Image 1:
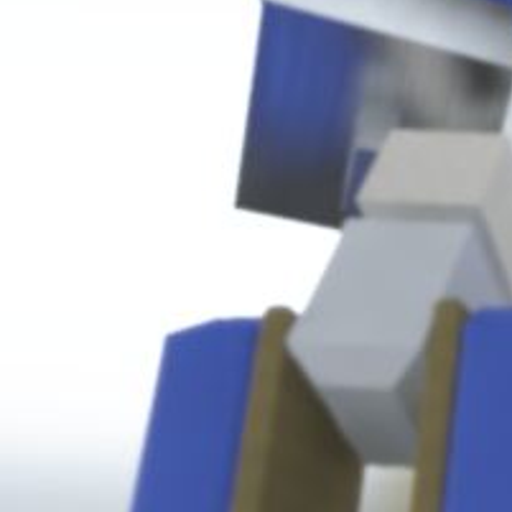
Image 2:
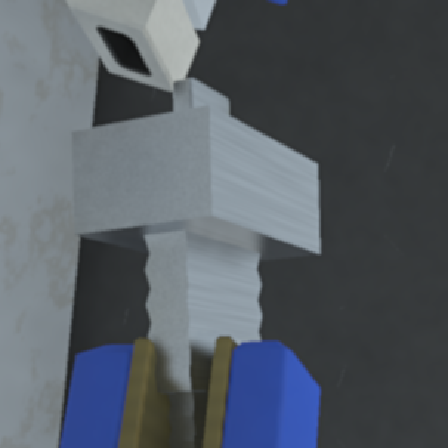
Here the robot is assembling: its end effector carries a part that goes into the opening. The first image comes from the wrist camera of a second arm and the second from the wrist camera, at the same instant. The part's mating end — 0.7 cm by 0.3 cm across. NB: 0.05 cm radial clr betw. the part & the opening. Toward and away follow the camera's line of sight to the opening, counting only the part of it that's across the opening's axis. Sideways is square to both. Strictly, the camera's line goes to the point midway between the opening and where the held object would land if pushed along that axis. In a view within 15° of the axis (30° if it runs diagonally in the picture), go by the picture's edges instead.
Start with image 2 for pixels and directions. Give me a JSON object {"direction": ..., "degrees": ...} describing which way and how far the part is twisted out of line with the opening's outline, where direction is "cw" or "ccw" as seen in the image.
{"direction": "ccw", "degrees": 26}

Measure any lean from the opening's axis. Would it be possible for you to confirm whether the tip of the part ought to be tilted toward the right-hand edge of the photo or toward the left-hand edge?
It ought to be tilted toward the right-hand edge.

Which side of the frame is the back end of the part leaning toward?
Right

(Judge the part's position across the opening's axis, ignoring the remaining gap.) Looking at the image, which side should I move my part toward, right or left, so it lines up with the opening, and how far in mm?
Left, 9.0 mm

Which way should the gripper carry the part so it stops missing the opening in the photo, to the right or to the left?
It should carry it to the left.

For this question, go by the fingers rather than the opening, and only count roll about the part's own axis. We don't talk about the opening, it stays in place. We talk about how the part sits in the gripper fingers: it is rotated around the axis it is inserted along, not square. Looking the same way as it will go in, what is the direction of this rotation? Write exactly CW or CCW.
CCW

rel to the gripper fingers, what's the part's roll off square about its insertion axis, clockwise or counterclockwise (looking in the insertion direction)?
counterclockwise
